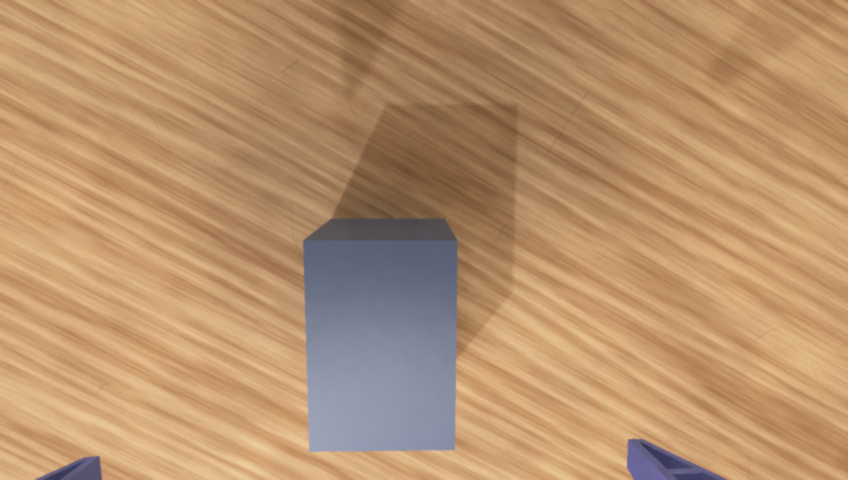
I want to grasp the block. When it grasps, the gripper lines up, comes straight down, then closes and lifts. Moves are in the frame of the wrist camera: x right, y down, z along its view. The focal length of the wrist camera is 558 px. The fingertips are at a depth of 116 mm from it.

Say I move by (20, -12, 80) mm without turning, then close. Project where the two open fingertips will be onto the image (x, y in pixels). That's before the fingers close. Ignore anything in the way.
(290, 341) and (600, 332)

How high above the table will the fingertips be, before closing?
42 mm

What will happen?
It's held firmly, and lifts cleanly.

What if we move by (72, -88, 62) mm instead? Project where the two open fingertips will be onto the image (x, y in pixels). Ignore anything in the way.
(442, 110) and (780, 104)

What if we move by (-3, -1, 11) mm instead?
(115, 448) and (595, 432)

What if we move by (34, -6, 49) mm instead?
(313, 383) and (681, 372)

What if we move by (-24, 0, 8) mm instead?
(12, 455) and (506, 439)

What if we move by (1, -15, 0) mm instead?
(106, 399) and (632, 383)

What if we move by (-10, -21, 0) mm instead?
(51, 369) and (578, 354)

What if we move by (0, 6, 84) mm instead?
(237, 390) and (542, 380)
